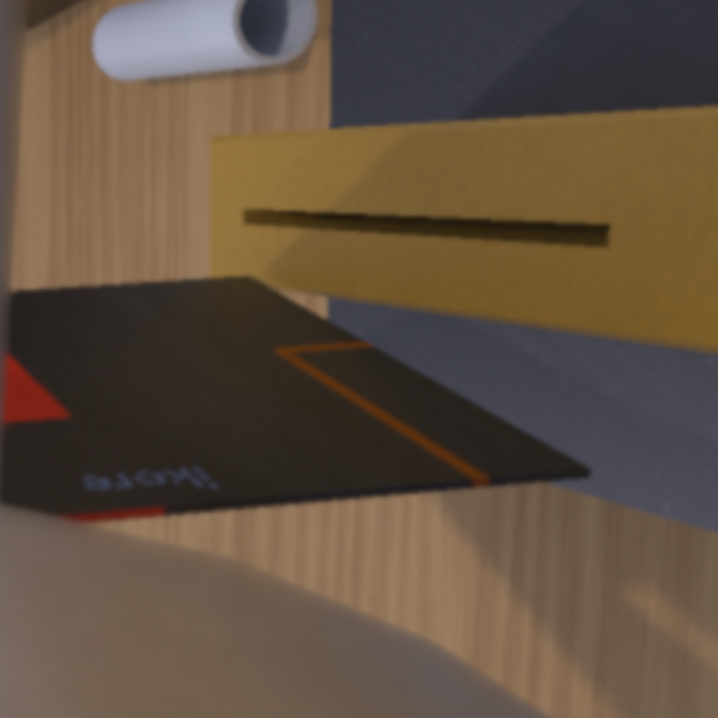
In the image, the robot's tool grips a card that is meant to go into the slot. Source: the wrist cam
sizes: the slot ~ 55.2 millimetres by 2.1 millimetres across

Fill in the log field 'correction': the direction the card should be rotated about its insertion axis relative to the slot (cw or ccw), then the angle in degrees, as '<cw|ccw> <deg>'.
ccw 13.8
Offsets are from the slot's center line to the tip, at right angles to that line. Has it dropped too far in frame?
Yes
